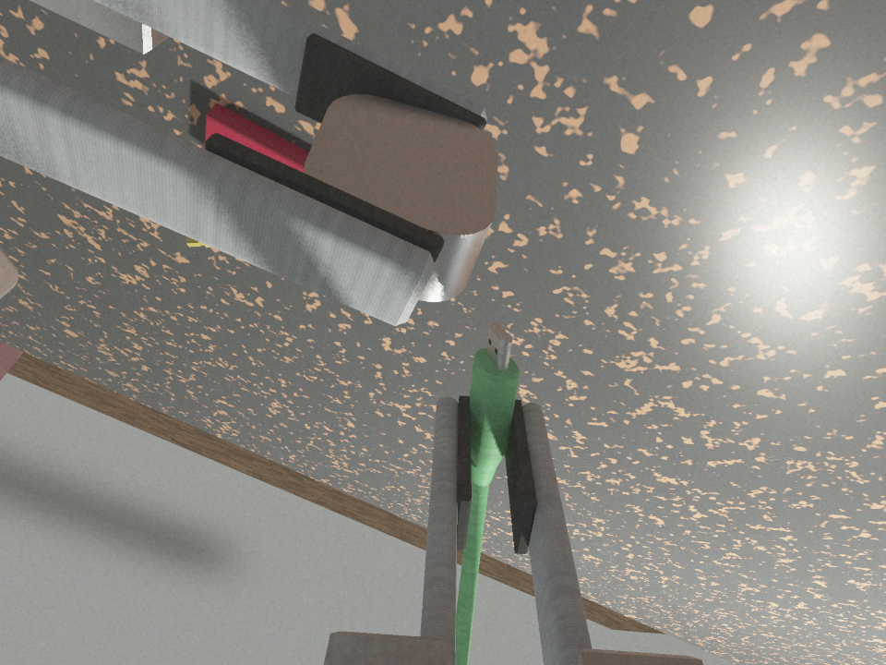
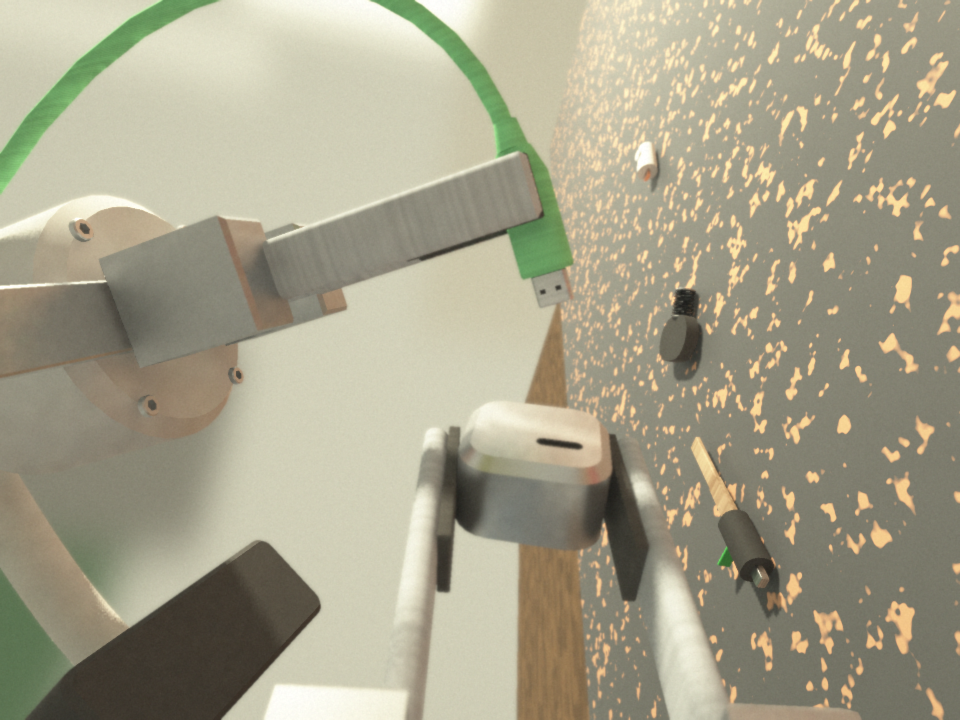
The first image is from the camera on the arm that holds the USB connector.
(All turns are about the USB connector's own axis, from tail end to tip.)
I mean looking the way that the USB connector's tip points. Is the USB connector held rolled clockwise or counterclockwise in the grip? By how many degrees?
17.7 degrees clockwise
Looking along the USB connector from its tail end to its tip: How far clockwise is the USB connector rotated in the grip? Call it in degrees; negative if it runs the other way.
17.7
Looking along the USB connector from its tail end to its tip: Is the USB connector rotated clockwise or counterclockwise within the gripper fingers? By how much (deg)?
17.7 degrees clockwise
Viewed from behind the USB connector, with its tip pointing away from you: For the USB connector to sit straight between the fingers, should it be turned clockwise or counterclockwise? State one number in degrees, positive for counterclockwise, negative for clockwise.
17.7
